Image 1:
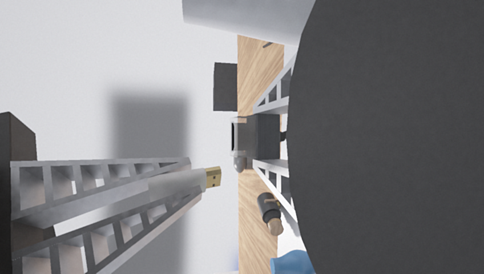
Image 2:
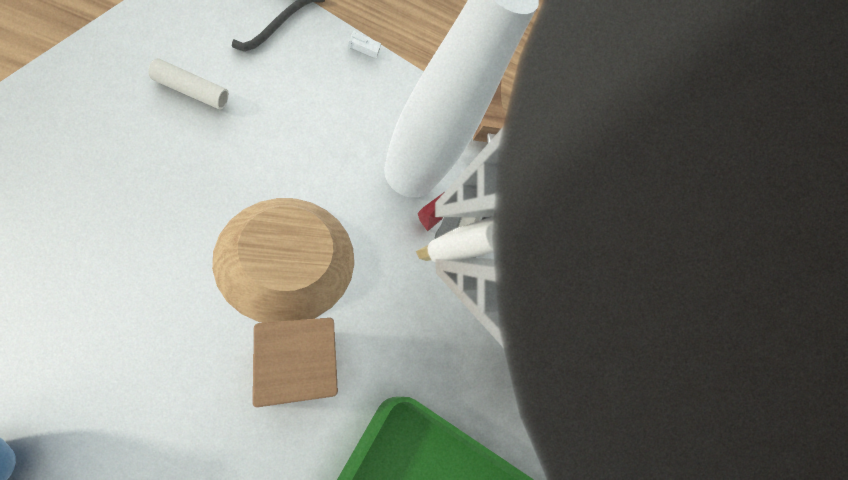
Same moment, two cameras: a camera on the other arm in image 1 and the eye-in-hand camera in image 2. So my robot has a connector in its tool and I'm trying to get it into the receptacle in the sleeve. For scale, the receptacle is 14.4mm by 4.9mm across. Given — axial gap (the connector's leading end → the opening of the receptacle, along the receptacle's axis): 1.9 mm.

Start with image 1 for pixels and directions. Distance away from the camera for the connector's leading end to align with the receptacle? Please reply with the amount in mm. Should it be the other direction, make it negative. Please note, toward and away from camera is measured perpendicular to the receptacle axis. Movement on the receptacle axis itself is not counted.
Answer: -18.7
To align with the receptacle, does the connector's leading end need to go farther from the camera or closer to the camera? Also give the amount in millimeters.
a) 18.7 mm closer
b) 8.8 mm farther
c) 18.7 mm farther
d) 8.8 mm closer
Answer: a
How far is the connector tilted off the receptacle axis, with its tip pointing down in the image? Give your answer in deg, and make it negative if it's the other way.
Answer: -6.3
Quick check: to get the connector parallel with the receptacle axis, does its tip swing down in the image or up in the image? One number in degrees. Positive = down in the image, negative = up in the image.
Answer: +6.3
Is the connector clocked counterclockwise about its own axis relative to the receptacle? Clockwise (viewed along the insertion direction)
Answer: no
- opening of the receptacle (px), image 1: (233, 136)
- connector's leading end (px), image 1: (220, 177)
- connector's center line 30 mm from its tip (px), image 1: (165, 187)
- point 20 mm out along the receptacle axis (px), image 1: (193, 136)
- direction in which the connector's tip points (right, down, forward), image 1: [0.92, -0.11, 0.38]
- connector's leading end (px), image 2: (434, 248)
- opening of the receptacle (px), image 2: (487, 220)
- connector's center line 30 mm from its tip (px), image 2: (489, 234)
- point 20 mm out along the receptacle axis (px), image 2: (525, 203)
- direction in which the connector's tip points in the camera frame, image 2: [-0.46, 0.15, 0.88]
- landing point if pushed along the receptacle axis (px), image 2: (431, 250)
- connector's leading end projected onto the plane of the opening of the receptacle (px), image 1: (223, 177)
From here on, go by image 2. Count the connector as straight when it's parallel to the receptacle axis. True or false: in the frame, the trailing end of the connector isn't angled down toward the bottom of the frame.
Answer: False
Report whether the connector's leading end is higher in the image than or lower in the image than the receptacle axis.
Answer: lower
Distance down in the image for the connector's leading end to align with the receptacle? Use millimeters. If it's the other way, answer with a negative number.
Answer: -1.8
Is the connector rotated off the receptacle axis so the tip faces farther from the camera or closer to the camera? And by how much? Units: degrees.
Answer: farther, 4.8°
